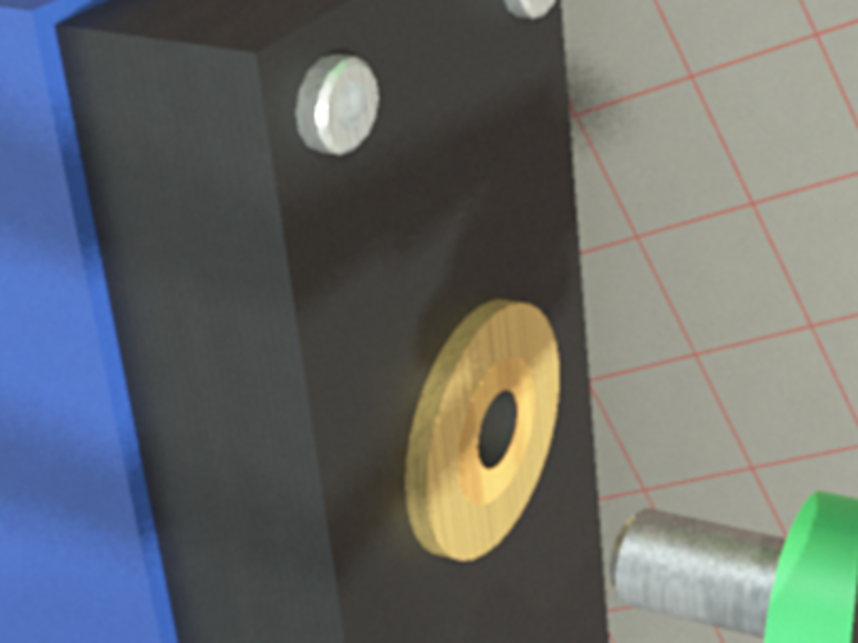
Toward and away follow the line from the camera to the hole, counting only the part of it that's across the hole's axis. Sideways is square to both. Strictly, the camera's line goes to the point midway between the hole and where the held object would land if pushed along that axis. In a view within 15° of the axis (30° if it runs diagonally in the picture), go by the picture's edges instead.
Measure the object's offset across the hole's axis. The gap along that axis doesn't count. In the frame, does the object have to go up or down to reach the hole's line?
It has to go up in the frame.
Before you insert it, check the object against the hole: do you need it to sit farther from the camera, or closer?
Farther
